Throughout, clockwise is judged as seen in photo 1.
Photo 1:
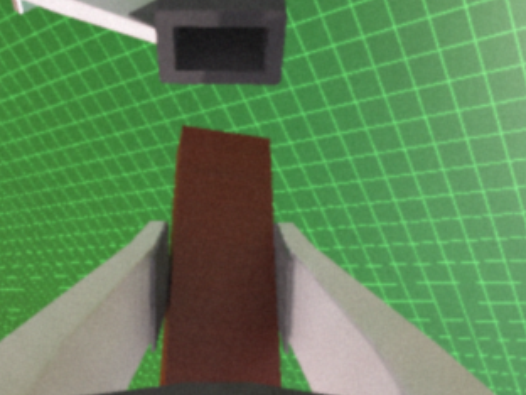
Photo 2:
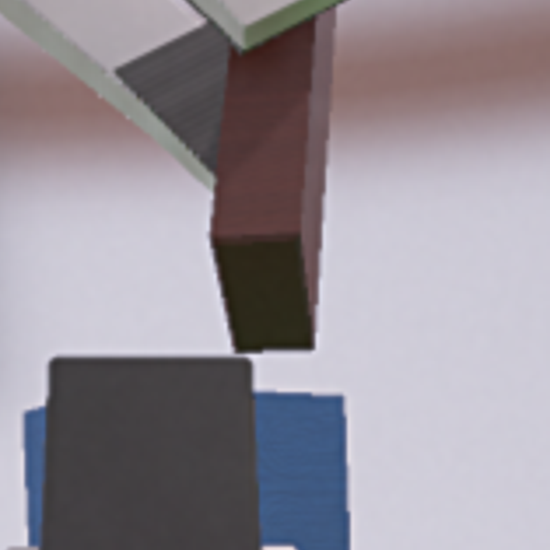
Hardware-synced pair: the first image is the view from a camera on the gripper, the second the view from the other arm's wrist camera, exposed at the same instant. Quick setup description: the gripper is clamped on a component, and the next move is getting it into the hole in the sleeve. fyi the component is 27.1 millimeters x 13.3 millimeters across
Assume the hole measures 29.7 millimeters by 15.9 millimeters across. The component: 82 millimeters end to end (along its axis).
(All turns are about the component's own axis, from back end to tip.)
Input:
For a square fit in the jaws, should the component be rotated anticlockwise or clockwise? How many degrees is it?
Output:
11° anticlockwise
